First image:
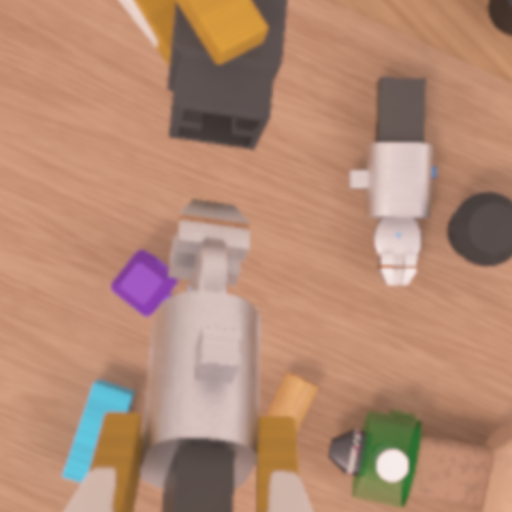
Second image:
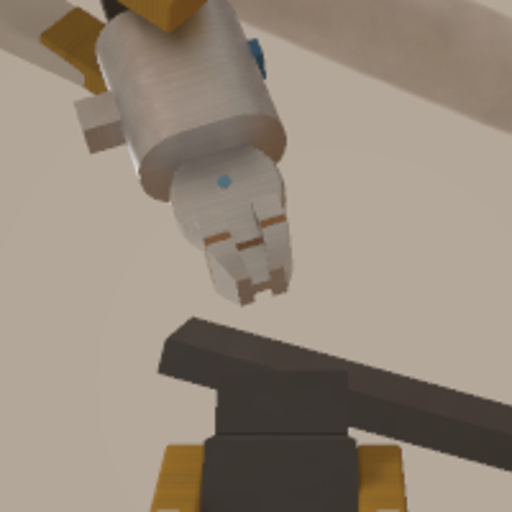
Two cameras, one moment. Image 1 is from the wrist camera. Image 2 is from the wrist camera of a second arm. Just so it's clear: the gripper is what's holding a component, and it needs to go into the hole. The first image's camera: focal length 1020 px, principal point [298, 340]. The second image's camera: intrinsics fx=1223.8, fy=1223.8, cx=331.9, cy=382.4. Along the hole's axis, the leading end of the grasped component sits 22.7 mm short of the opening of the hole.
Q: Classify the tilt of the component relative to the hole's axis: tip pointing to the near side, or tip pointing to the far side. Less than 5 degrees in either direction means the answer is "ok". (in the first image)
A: Far side

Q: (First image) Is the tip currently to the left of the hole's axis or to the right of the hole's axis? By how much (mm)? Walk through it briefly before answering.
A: Tip at [210, 213], hole at [217, 128]
Gap along the axis ≈ 22.7 mm
Pushed straight in, it lands at [218, 121]
Its miss has a component of 0.8 px right
Scale that way ≈ 4.18 px/mm
Offset = 0.8 / 4.18 = 0.2 mm
Answer: 0.2 mm right

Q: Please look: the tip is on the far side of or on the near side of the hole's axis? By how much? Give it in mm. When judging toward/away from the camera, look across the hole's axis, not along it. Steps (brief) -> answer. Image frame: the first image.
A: The first image: tip at [210, 213], hole at [217, 128]
The second image: tip at [262, 286], hole at [284, 397]
Let g be the gap along the axis, d the offset away from the first image's camera, and s the offset to the right in the first image
s ≈ 0.2 mm
In the first image it looks 19.4 mm out along the axis: 0.93 g + 0.37 d = 19.4
In the second image it looks -4.6 mm across the axis (right is positive): 1.0 d - 0.06 s = -4.6
Solving: g = 22.7 mm, d = -4.6 mm
Answer: 4.6 mm to the near side

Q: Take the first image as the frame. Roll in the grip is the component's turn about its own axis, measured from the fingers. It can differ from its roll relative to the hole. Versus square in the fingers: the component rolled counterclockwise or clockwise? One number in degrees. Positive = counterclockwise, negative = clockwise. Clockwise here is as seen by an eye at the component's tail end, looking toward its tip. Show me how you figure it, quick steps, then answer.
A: Across its tip, its midline runs from [190, 210] to [229, 216]
Square in the fingers, that would run from [190, 212] to [230, 213]
So it's rolled about 11° clockwise
Answer: -11

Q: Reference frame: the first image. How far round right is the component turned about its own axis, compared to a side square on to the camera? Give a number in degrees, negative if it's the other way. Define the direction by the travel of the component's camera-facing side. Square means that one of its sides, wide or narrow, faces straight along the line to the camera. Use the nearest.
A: 8
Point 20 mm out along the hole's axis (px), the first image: [210, 207]
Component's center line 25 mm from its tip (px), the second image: [222, 182]
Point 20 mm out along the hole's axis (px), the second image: [286, 300]
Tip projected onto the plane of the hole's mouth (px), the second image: [258, 397]

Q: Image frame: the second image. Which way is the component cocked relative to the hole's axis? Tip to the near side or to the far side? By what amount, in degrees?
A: 1 degree to the near side
